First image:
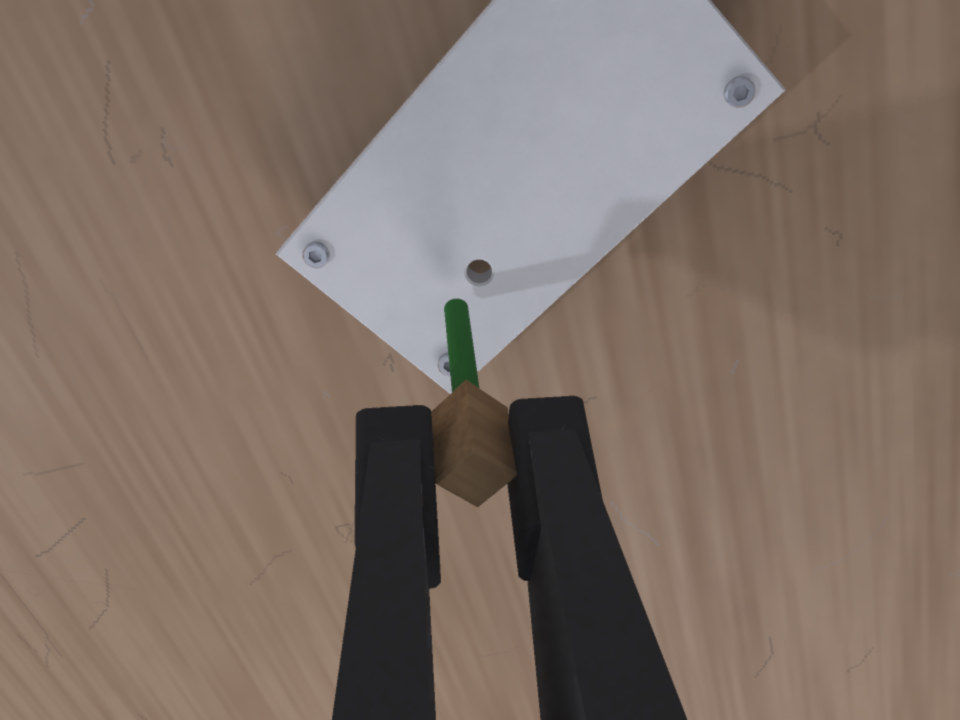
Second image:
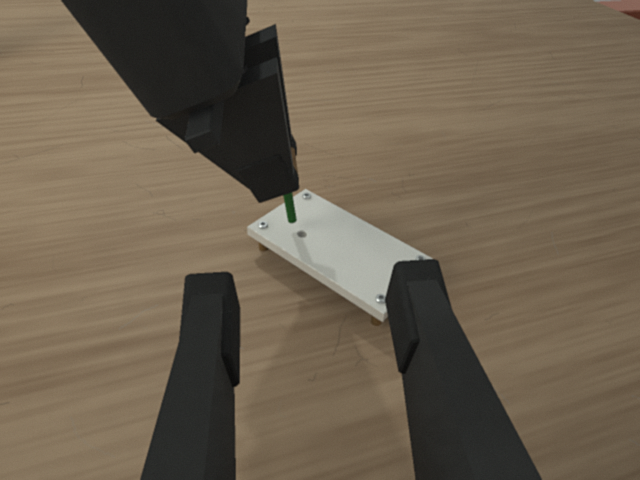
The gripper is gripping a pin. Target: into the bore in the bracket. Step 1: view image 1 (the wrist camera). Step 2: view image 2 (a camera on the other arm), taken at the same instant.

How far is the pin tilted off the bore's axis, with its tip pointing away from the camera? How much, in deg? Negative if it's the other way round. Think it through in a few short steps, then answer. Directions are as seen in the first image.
Tip at (456, 308)
30 mm back along its center line: (468, 417)
If it were straight, that would be at (445, 394)
The difference has a component of 22.2 px away from the camera
At about 5.66 px/mm, that's 22.2 / 5.66 = 3.9 mm
Its tail end leans asin(3.9 / 30) = 7° that way, so its tip points toward the camera
Final answer: -7
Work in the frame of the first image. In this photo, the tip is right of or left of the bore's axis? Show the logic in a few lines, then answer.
Tip at (456, 308), bore at (479, 272)
Gap along the axis ≈ 5.3 mm
Pushed straight in, it lands at (457, 296)
Its miss has a component of 19.1 px left
Scale that way ≈ 5.37 px/mm
Offset = 19.1 / 5.37 = 3.6 mm
Final answer: left
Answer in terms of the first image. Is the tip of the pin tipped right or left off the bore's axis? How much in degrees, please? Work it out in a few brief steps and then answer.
Tip at (456, 308)
30 mm back along its center line: (468, 417)
If it were straight, that would be at (445, 394)
The difference has a component of 25.7 px right
At about 6.69 px/mm, that's 25.7 / 6.69 = 3.8 mm
Its tail end leans asin(3.8 / 30) = 7° that way, so its tip points left
Final answer: left, 7°
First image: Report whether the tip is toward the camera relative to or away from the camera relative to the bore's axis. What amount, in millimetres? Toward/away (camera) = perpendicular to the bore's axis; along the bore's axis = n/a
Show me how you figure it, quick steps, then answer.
The first image: tip at (456, 308), bore at (479, 272)
The second image: tip at (292, 220), bore at (302, 233)
Let g be the gap along the axis, d the offset away from the first image's camera, and s the offset to the right in the first image
s ≈ -3.6 mm
In the first image it looks 6.9 mm out along the axis: 0.38 g + 0.92 d + 0.03 s = 6.9
In the second image it looks 6.4 mm out along the axis: 0.75 g + 0.02 d - 0.66 s = 6.4
Solving: g = 5.2 mm, d = 5.5 mm
Final answer: away, 5.5 mm
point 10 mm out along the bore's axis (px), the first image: (477, 294)
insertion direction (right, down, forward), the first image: [0.03, -0.48, 0.88]
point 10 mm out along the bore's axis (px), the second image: (303, 218)
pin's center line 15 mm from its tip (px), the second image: (288, 197)
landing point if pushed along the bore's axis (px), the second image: (292, 228)
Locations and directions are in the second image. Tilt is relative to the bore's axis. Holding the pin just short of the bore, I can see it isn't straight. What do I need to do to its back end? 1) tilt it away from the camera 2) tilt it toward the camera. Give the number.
1
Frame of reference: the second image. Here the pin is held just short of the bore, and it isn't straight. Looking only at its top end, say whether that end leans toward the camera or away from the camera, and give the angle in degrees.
Toward the camera, 7°
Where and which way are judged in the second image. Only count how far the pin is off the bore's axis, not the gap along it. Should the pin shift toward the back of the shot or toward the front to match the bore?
Toward the front
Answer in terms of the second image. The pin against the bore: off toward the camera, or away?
away
